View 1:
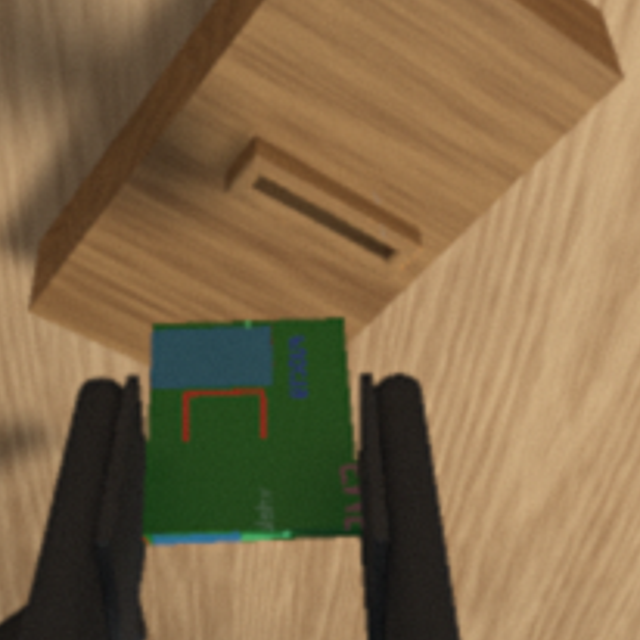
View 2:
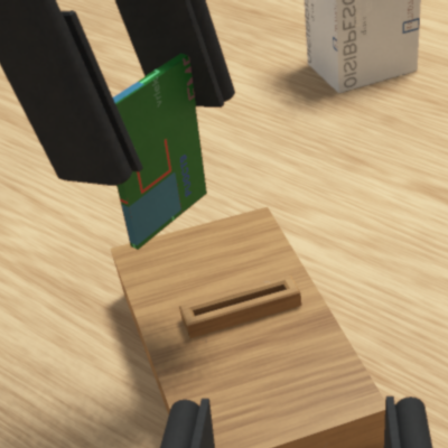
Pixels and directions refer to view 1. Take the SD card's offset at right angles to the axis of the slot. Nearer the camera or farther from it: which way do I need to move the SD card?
Farther from it.

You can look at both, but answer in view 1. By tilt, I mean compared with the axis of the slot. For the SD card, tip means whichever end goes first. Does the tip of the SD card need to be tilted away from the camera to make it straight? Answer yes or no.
yes

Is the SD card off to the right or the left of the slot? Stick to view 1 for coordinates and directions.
It's off to the left.

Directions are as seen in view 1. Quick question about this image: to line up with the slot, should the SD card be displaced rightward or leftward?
It should be displaced rightward.

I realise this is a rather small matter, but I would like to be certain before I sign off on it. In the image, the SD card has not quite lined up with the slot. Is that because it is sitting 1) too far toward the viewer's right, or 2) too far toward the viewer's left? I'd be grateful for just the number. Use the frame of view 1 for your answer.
2

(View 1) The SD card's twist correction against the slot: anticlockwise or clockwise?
The twist correction is clockwise.

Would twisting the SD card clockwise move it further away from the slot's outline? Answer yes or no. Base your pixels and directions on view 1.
No

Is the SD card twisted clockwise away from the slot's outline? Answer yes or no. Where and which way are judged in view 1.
No
